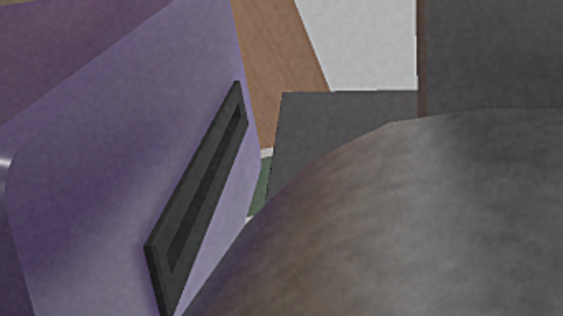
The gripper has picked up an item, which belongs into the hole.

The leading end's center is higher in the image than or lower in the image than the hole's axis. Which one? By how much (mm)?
Higher, 1.2 mm
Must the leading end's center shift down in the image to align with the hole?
Yes
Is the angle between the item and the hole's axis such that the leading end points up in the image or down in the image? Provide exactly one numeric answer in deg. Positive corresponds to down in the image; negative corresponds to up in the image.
-10
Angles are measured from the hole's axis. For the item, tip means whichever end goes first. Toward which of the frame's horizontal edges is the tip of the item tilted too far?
Toward the top edge
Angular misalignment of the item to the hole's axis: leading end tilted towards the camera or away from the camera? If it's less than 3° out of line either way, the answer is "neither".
Towards
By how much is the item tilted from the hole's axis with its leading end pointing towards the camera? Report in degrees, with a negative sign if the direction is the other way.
7
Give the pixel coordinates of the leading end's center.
(273, 148)
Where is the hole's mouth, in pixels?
(215, 167)
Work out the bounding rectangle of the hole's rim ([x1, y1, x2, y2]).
[168, 100, 243, 278]
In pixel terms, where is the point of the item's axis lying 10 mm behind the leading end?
(328, 146)
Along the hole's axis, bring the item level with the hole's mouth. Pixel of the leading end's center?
(215, 161)
